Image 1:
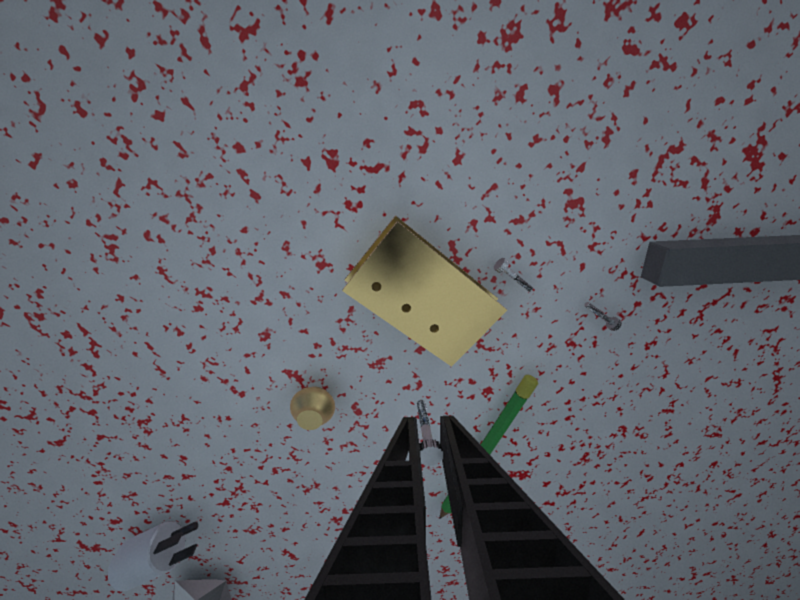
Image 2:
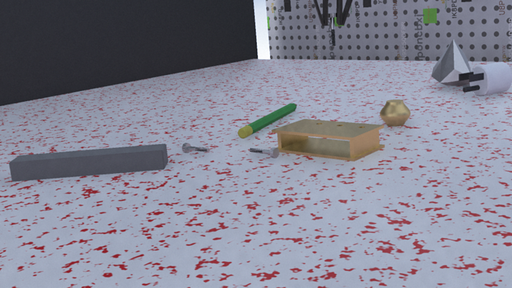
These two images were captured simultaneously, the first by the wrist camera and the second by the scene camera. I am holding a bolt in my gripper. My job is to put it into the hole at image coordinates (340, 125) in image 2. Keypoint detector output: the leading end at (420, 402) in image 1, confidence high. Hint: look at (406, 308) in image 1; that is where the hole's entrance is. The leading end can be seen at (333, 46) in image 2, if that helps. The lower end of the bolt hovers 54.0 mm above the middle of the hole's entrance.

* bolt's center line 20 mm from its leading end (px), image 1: (429, 449)
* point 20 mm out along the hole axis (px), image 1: (410, 328)
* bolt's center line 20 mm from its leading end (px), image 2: (332, 16)
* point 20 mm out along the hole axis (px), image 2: (338, 96)
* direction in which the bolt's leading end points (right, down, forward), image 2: [0.08, 0.97, 0.22]
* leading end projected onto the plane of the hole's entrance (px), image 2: (337, 122)
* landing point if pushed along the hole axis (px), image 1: (407, 327)
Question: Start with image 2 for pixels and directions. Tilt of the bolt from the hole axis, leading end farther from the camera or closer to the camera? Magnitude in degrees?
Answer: 0°
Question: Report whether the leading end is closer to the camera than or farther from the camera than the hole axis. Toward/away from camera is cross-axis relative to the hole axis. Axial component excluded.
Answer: farther
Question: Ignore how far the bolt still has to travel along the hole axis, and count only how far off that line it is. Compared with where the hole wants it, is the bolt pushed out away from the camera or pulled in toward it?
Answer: Pushed out
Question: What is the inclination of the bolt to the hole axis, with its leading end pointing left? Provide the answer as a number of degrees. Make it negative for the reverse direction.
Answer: 0
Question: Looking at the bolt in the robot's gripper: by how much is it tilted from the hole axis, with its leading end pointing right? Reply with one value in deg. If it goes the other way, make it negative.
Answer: 0
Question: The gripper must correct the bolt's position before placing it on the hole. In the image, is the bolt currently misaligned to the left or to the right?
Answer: To the left
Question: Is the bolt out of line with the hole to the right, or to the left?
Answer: left
